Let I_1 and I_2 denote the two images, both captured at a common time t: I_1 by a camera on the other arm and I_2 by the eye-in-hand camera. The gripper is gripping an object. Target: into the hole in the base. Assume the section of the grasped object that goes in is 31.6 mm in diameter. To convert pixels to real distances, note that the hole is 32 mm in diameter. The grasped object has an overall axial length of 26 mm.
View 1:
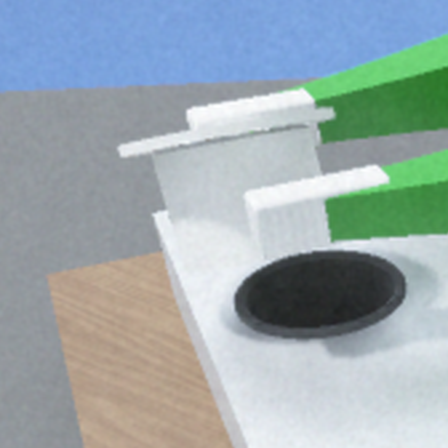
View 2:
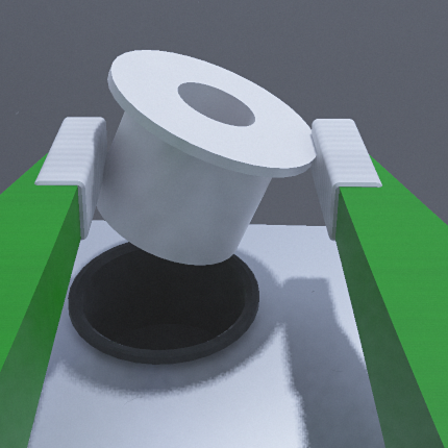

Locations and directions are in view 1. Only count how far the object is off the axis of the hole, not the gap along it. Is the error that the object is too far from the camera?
No
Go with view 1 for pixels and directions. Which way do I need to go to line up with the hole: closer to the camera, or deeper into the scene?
Deeper into the scene.
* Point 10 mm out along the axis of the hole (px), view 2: [163, 244]
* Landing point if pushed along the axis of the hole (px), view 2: [168, 255]
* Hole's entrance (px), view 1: [320, 287]
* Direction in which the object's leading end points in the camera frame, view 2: [-0.38, 0.87, 0.32]
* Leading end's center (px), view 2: [167, 212]
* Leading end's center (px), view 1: [262, 255]
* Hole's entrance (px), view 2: [164, 288]
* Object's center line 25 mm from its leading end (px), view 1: [229, 132]
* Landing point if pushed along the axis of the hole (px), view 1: [271, 299]
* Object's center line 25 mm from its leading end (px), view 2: [214, 108]
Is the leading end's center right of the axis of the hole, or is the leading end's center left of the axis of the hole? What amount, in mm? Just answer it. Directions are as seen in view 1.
Left, 10.6 mm
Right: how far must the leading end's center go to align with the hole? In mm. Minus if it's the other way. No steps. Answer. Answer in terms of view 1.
10.6
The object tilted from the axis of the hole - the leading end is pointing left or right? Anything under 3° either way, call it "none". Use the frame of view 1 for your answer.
Right
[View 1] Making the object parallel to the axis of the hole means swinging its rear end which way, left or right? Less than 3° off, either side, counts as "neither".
Right
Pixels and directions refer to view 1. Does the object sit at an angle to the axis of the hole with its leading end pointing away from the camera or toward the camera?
Toward
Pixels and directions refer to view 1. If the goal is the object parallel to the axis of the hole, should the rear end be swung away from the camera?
No
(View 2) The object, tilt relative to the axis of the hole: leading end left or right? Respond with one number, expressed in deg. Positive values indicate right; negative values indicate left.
-22
